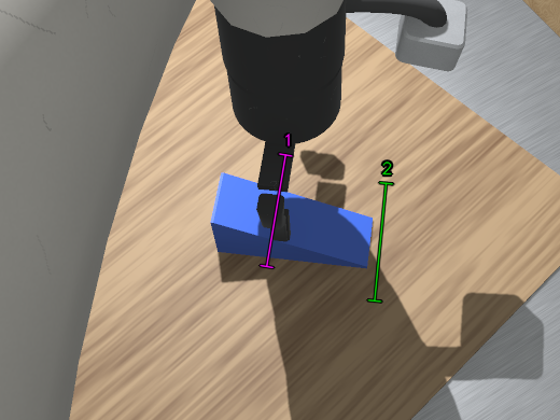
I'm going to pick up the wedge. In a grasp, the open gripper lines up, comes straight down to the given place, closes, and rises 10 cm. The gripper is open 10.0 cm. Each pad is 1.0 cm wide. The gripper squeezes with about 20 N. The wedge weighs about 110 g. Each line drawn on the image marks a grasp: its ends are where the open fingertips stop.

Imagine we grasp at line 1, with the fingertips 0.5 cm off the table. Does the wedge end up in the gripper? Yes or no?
Yes
